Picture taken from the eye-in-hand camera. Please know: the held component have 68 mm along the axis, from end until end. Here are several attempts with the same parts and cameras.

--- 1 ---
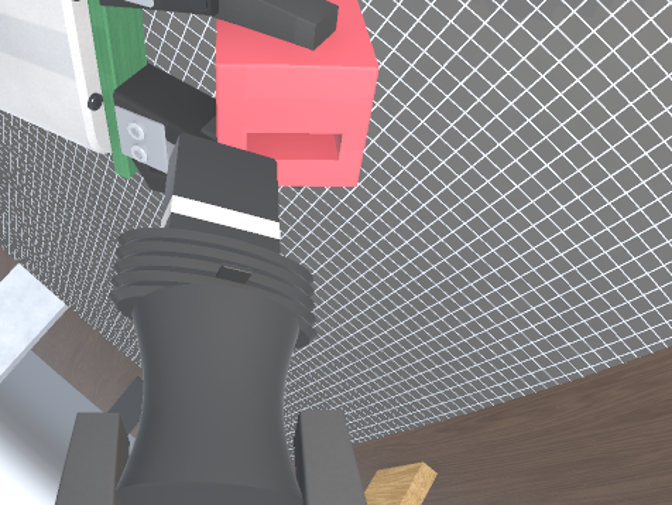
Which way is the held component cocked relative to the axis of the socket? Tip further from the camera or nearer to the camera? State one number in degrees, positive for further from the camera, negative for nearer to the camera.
-2
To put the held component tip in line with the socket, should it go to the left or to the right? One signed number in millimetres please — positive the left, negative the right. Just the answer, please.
-15
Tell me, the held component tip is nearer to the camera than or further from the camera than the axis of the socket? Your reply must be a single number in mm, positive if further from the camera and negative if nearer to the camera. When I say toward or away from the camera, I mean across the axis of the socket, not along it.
-7
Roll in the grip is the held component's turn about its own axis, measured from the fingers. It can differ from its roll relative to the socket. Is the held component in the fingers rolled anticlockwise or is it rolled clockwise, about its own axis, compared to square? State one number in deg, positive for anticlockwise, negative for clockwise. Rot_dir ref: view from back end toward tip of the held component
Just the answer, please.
-21
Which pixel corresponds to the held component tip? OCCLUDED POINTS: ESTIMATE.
(223, 157)
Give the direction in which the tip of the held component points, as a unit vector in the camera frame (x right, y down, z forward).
[0.01, -0.82, 0.57]

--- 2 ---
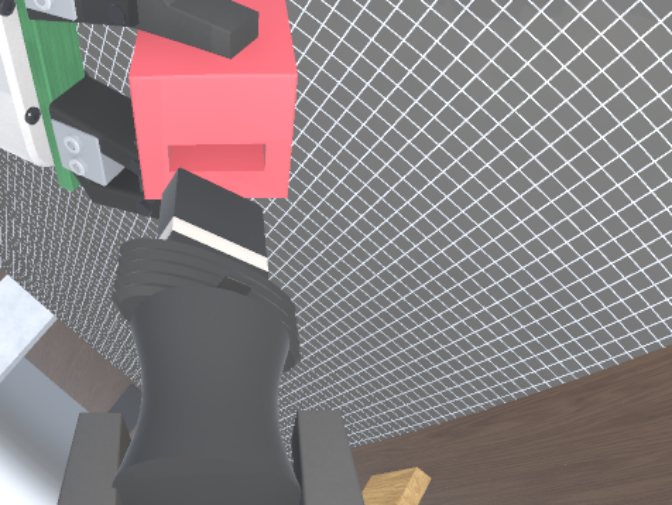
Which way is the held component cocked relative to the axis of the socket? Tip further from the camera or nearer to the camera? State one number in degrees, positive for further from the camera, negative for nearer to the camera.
+9
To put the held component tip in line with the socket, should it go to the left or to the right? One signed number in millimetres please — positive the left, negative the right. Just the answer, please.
-1
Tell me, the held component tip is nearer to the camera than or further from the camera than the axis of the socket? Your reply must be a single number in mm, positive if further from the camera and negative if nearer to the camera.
+5
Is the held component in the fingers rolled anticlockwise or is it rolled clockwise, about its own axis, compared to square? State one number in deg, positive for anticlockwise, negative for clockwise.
-31
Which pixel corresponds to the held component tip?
(212, 198)
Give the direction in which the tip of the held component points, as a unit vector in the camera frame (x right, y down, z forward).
[-0.03, -0.70, 0.72]
